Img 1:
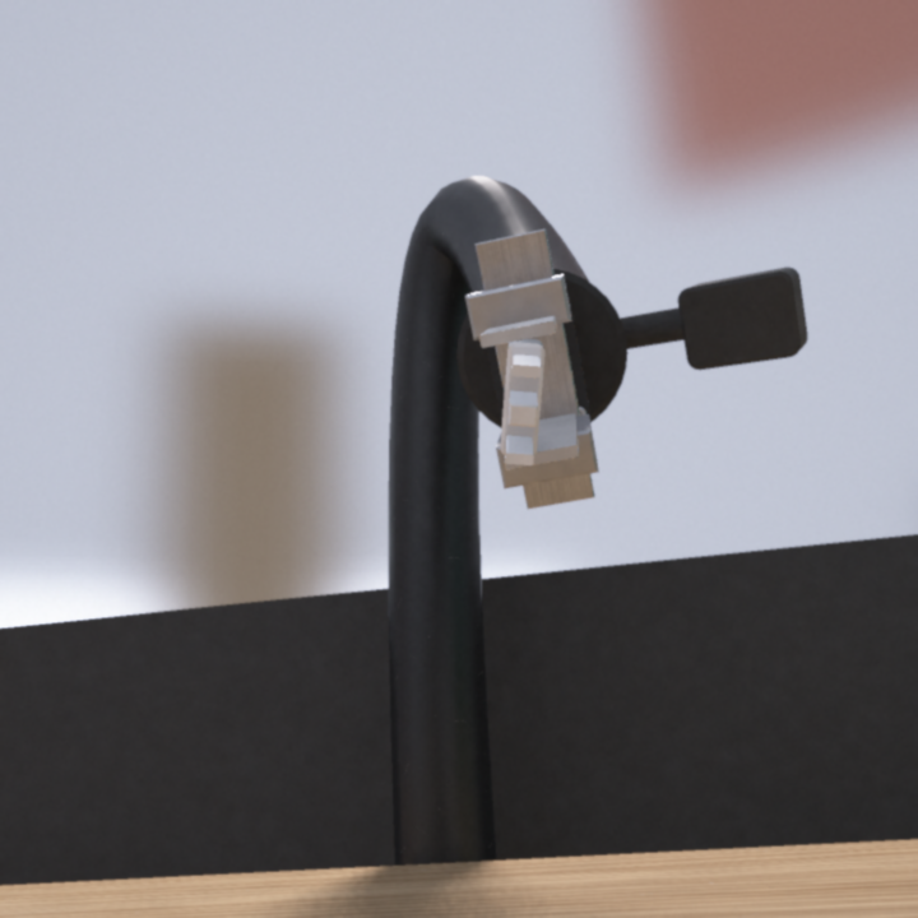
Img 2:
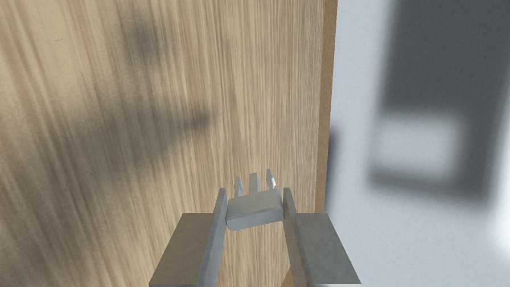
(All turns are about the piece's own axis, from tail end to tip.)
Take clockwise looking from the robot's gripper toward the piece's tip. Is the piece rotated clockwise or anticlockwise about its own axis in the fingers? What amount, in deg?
15° anticlockwise
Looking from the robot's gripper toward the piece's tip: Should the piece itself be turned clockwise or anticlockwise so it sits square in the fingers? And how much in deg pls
15° clockwise
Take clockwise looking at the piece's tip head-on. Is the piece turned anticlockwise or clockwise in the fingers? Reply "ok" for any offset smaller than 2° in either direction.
Clockwise
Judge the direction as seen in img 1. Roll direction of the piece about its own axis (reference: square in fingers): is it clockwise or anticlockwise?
Clockwise
